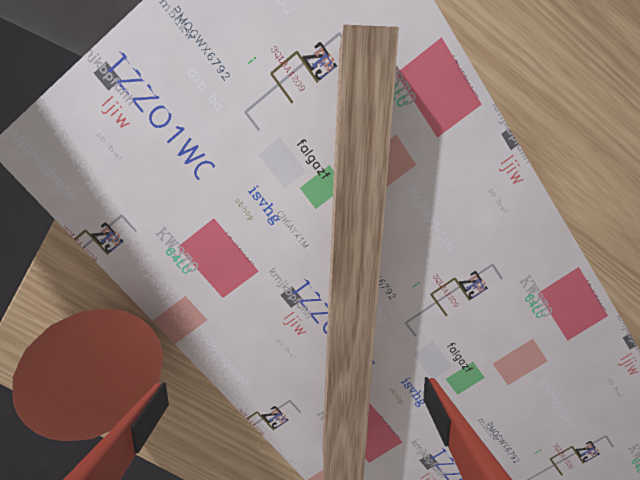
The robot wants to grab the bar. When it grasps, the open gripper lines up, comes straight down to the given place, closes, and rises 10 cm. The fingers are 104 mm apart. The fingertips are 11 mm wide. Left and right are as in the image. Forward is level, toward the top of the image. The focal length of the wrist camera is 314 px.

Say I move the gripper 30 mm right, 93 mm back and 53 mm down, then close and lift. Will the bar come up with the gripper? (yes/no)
yes

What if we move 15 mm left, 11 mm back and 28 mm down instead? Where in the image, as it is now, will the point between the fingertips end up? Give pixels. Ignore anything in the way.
(269, 371)

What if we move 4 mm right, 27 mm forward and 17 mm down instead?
(306, 310)
